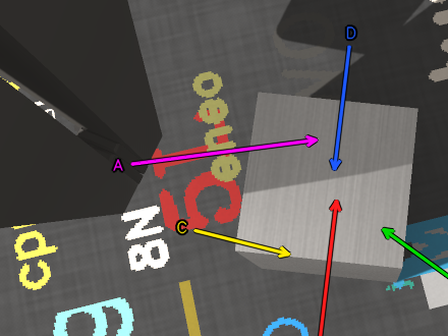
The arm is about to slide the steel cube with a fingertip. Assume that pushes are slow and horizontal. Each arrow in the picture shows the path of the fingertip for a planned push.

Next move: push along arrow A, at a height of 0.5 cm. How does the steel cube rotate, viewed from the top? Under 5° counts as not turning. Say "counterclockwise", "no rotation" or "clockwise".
clockwise

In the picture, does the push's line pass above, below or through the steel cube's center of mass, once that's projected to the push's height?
Above it

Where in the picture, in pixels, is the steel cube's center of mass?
[332, 195]

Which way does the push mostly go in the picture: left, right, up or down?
right

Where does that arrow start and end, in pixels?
From [132, 163] to [315, 140]
